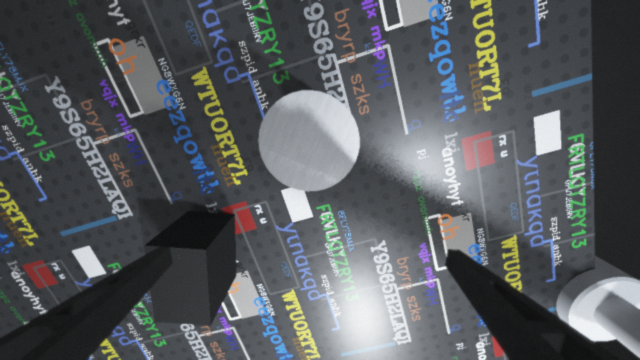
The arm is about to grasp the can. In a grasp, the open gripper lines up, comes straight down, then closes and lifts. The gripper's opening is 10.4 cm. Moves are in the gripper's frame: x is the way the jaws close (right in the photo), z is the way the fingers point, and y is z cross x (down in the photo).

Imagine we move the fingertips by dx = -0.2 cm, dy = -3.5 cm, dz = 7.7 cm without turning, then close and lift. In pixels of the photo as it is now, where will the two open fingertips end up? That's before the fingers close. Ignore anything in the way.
(229, 137) and (395, 137)

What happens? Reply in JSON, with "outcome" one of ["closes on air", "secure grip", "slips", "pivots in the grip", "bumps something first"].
{"outcome": "secure grip"}

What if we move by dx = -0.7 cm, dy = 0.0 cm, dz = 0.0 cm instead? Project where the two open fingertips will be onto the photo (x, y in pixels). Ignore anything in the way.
(152, 255) and (426, 257)

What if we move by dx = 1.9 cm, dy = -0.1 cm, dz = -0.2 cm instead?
(217, 256) and (501, 259)

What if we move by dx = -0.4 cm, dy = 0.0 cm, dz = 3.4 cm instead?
(200, 217) and (406, 218)
